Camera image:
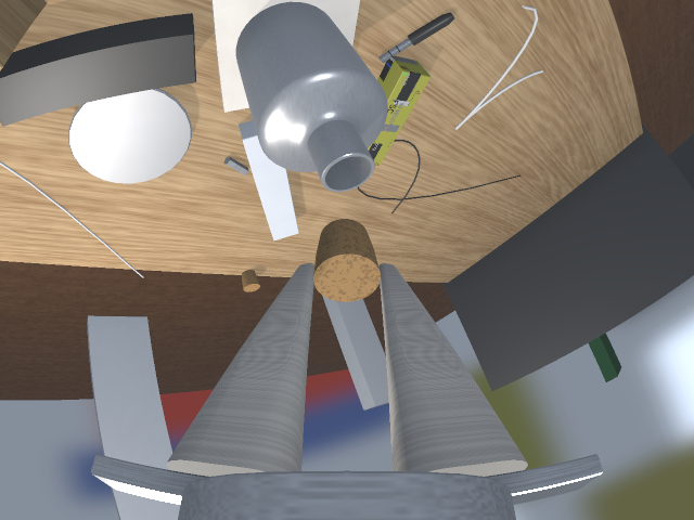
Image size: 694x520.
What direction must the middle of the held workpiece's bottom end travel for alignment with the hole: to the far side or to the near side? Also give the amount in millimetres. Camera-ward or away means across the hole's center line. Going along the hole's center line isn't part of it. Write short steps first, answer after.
Leading end at (344, 238), hole at (348, 173)
Gap along the axis ≈ 37.0 mm
Pushed straight in, it lands at (317, 171)
Its miss has a component of 14.5 px to the near side
Scale that way ≈ 1.34 px/mm
Offset = 14.5 / 1.34 = 10.8 mm
Answer: 10.8 mm to the far side
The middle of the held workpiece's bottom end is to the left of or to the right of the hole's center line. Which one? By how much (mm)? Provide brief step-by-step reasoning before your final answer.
Leading end at (344, 238), hole at (348, 173)
Gap along the axis ≈ 37.0 mm
Pushed straight in, it lands at (317, 171)
Its miss has a component of 28.1 px left
Scale that way ≈ 2.17 px/mm
Offset = 28.1 / 2.17 = 12.9 mm
Answer: 12.9 mm left
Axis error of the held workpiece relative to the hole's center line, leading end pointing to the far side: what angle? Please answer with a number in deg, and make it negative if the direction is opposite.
25
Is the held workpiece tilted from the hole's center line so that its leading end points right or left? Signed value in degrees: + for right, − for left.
10
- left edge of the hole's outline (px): (326, 183)
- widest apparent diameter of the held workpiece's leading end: 48 px
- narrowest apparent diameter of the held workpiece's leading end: 37 px
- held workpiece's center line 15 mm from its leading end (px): (345, 263)
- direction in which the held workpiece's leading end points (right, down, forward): [-0.05, -0.66, 0.75]
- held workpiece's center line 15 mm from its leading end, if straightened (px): (357, 270)
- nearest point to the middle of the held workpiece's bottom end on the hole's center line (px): (377, 237)
